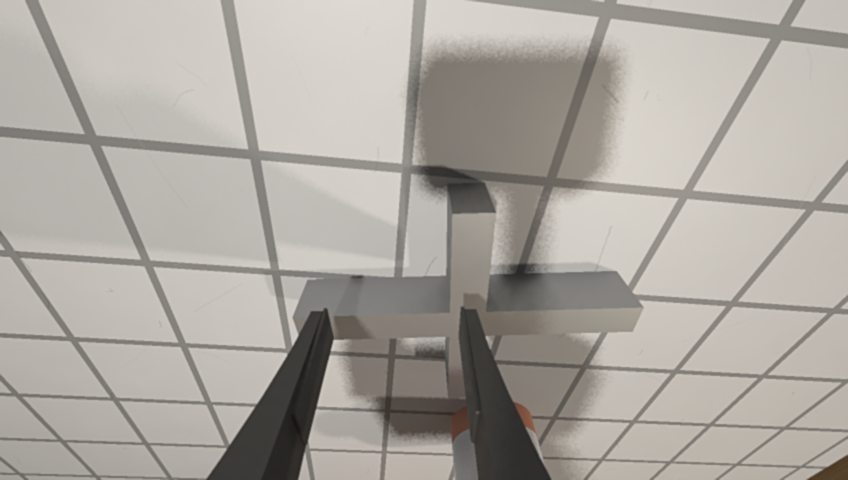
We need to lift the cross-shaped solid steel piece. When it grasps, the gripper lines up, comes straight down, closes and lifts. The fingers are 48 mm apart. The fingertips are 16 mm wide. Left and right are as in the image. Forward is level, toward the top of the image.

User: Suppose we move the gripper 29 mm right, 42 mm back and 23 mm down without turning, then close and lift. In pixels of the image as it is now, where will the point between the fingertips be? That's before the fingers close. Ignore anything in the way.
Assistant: (459, 344)

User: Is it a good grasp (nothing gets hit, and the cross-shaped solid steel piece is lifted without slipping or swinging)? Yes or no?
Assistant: Yes
